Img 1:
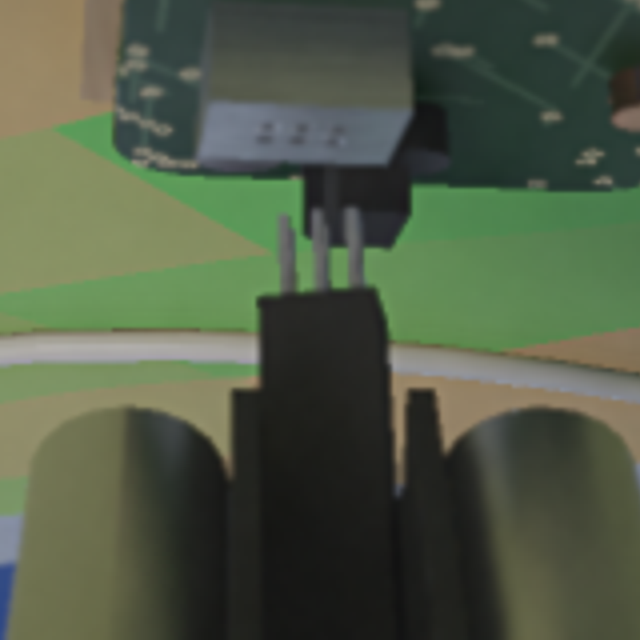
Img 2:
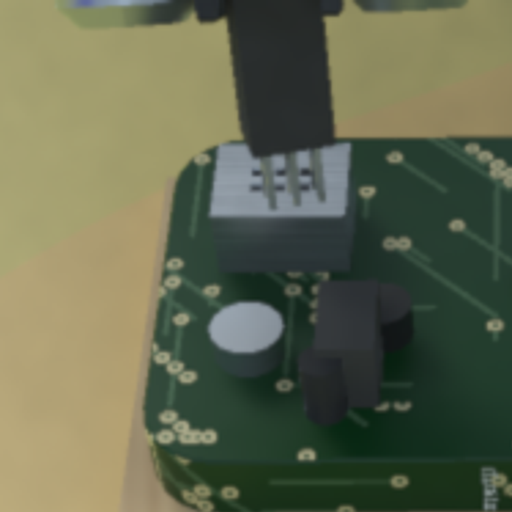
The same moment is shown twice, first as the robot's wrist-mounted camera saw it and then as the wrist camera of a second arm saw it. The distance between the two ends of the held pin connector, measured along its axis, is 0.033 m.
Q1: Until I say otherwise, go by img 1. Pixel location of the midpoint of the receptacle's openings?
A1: [301, 134]
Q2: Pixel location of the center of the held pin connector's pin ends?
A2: [320, 220]
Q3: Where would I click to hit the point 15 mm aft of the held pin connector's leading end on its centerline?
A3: [327, 425]
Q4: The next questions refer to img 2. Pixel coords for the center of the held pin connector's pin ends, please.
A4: [294, 198]
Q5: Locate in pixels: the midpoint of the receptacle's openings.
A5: [281, 179]
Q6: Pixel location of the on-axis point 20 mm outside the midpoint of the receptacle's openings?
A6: [258, 15]
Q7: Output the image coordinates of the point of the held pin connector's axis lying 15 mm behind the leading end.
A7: [279, 60]
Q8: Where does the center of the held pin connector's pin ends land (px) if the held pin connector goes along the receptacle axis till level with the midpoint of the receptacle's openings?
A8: [298, 227]
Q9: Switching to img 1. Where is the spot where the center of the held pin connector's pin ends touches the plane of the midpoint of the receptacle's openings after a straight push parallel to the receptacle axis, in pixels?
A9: [319, 170]
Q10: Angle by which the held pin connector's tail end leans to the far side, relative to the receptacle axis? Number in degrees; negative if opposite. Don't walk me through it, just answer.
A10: -9
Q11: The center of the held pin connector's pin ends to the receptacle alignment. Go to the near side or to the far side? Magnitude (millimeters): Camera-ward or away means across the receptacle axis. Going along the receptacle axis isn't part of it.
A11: 7.9 mm to the near side
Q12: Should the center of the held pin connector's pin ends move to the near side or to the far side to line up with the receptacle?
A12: near side
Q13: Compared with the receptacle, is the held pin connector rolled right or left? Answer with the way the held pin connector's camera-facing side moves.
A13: left
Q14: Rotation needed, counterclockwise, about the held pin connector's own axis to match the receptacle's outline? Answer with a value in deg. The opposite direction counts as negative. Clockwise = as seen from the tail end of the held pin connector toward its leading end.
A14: -17
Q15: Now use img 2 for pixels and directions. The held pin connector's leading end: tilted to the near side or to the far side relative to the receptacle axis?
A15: near side
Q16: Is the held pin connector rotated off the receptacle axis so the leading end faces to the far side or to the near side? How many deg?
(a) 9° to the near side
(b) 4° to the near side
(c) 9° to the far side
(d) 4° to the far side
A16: a
